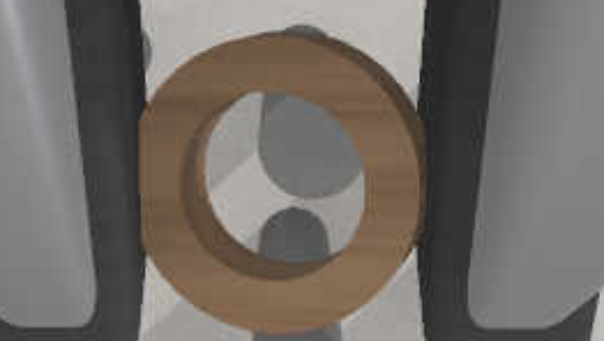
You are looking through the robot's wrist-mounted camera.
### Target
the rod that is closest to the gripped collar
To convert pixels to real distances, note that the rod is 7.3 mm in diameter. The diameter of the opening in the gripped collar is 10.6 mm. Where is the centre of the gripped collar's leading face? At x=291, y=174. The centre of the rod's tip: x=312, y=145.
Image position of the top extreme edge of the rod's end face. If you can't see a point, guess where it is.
x=313, y=90
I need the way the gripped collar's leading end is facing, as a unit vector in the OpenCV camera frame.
[0.23, -0.20, 0.95]
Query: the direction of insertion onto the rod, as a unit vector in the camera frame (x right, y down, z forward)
[0.00, -0.22, 0.98]
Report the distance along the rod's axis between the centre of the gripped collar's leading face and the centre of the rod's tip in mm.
Unclear when looking along the axis: probably 4 to 15 mm. A side view would settle it.
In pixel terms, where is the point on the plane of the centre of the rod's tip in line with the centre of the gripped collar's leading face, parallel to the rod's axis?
x=290, y=143
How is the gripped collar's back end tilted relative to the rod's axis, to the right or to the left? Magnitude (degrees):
Left, 14°
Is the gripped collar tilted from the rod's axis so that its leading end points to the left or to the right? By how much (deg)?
Right, 14°
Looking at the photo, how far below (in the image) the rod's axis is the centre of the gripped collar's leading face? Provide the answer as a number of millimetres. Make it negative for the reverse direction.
-0.1
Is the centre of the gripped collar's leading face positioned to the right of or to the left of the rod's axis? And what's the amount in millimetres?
Left, 1.5 mm
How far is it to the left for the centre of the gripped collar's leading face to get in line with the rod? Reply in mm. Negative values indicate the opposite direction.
-1.5
